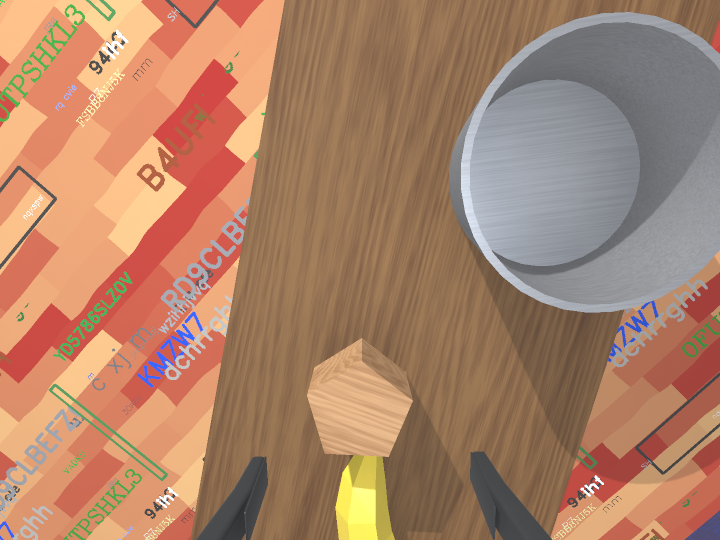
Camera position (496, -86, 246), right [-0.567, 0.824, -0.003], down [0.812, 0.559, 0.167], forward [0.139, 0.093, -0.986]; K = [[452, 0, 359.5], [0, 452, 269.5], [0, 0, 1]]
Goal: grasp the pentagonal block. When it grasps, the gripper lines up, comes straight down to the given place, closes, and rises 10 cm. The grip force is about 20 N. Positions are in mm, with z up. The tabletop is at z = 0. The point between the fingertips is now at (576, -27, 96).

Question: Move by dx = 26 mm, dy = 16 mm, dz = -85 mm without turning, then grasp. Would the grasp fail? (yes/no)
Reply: no

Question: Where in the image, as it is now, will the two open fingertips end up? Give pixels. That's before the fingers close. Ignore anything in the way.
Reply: (297, 428) and (429, 425)

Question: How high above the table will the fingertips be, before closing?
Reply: 10 mm
